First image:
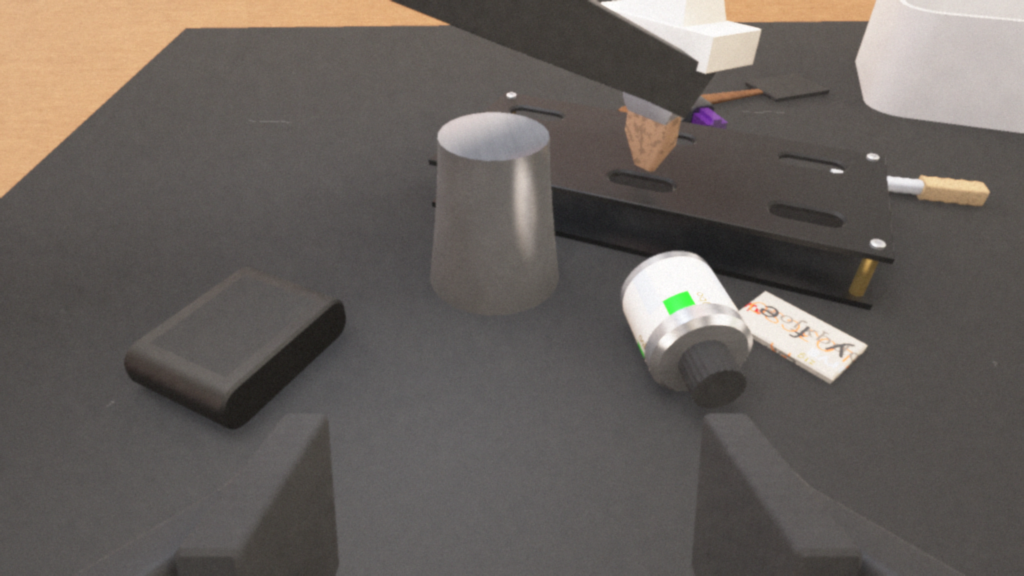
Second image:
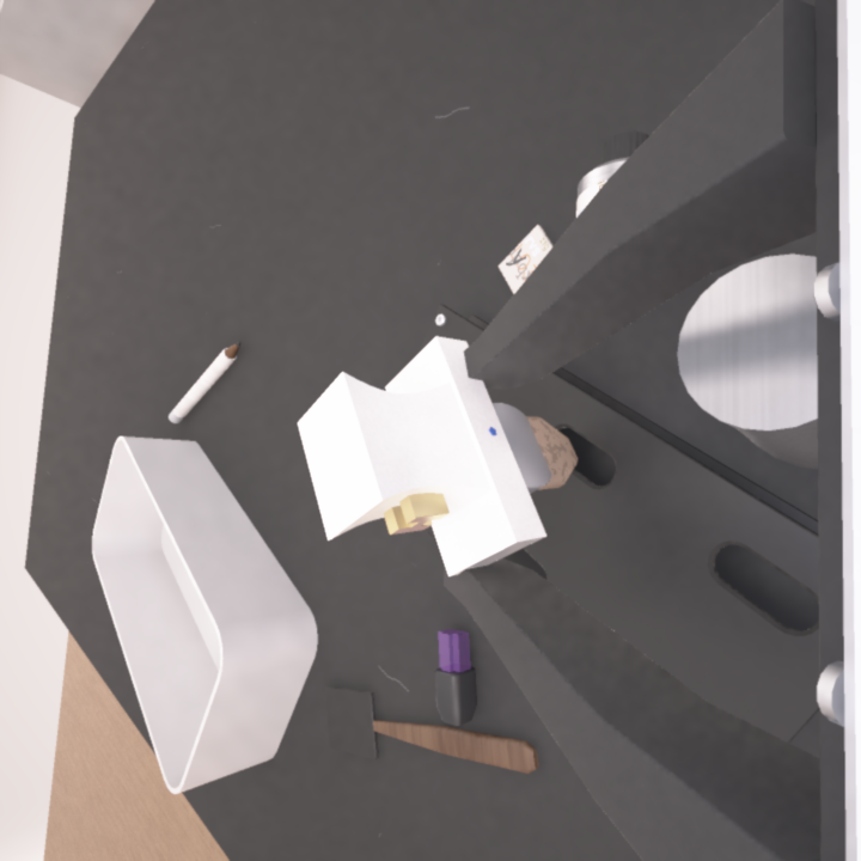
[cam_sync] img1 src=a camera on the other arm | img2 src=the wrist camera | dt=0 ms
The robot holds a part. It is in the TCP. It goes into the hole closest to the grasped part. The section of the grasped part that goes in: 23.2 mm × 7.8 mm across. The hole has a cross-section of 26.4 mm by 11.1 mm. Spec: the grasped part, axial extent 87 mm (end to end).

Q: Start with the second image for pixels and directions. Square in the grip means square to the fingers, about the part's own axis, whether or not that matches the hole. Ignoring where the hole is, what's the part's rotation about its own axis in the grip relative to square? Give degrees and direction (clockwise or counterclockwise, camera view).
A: 27° counterclockwise

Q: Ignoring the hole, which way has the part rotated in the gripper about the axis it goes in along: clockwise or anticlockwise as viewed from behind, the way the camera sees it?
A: anticlockwise

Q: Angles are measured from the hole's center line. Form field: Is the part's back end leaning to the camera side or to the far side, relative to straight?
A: The back end leans 3° to the far side.

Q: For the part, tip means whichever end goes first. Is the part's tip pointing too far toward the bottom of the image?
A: No

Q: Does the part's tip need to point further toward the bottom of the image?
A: Yes

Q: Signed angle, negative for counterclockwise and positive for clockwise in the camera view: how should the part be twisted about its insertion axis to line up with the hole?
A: -31°

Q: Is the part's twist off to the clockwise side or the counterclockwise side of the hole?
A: clockwise

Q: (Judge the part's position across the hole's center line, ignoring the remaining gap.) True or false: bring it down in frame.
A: True

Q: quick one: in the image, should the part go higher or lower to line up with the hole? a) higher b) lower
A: b

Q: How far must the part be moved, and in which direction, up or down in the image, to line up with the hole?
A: 1 mm down
